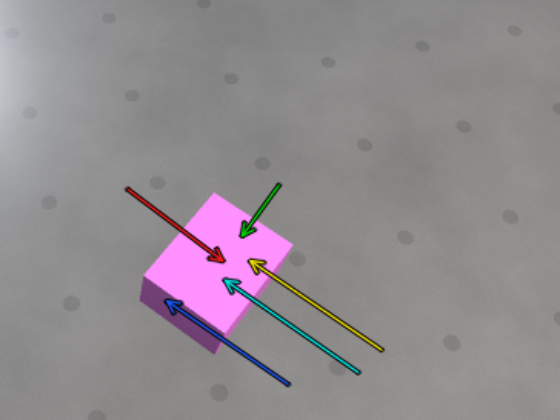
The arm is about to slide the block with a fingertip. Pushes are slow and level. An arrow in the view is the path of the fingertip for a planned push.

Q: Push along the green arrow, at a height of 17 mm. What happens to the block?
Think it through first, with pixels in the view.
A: The push goes from [279, 185] to [242, 235].
In the view, it goes mostly down.
The center of mass is at [214, 273]. Projected to the push's height, it's at [216, 268].
The push's line passes through the center of mass.
Pushing down, through the center of mass, slides it with almost no turn.
Answer: It slides along with almost no turn.
